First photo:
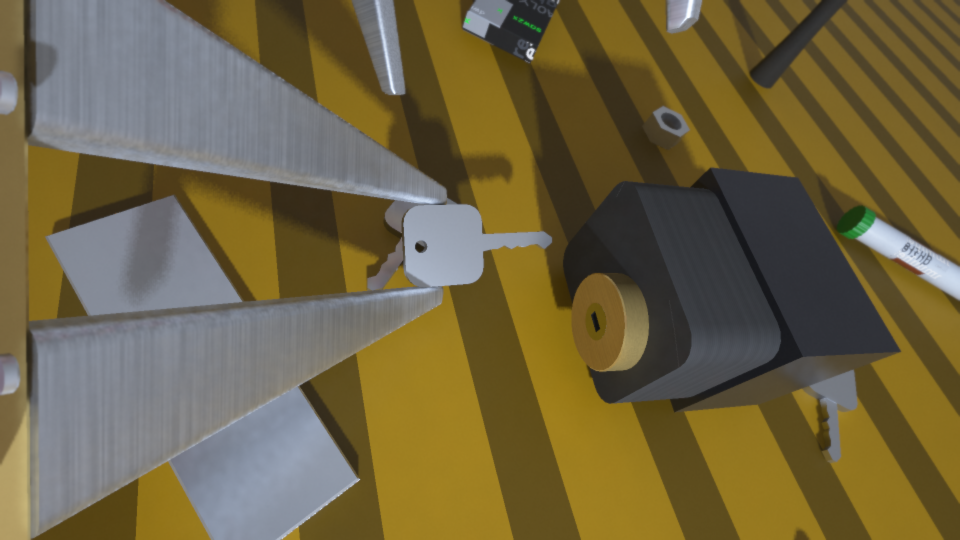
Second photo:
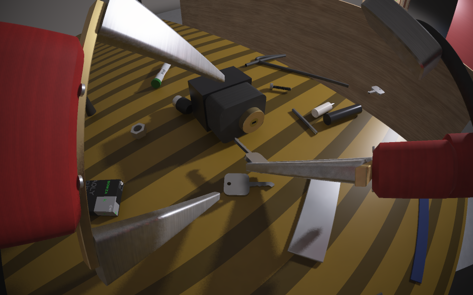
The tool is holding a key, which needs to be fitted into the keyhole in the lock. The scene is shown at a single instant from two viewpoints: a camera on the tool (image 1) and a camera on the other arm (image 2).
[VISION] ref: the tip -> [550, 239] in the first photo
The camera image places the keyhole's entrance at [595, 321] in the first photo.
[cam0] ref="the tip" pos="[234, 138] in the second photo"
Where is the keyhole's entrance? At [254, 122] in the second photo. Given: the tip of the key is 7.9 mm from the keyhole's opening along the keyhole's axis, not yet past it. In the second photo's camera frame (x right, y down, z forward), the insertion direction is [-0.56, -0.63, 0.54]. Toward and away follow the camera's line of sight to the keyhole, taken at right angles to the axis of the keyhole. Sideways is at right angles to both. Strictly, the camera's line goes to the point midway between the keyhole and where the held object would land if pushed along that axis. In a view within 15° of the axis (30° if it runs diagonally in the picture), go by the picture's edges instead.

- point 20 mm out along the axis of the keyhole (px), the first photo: [539, 322]
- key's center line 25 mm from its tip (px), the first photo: [483, 243]
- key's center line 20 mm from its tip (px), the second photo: [246, 150]
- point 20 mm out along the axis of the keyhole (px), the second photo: [265, 132]
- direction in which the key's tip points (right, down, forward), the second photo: [-0.62, -0.62, 0.48]
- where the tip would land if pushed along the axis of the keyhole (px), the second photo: [230, 134]
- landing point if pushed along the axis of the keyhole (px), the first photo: [569, 240]
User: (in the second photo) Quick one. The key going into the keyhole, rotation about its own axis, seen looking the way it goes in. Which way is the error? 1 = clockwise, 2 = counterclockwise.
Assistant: 1
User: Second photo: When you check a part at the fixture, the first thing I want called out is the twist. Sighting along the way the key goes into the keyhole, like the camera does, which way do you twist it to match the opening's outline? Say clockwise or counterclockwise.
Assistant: counterclockwise
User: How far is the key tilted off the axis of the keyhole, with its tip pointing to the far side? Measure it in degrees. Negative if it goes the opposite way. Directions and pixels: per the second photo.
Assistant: -4.4
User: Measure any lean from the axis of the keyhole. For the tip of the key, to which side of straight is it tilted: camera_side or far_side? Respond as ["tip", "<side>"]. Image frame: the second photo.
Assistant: ["tip", "camera_side"]
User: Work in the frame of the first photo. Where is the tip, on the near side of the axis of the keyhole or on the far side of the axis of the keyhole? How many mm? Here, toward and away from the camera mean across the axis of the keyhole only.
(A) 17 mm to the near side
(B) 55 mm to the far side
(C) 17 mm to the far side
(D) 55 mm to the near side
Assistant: C
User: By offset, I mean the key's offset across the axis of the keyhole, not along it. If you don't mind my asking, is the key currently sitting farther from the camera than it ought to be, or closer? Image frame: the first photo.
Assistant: farther
